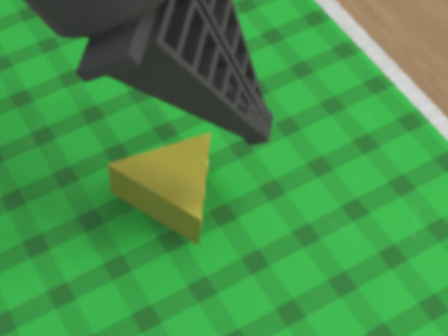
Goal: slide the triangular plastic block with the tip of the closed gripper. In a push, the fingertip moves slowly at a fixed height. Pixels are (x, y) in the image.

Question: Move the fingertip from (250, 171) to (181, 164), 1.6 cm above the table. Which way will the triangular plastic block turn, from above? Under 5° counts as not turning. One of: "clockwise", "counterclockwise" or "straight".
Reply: counterclockwise
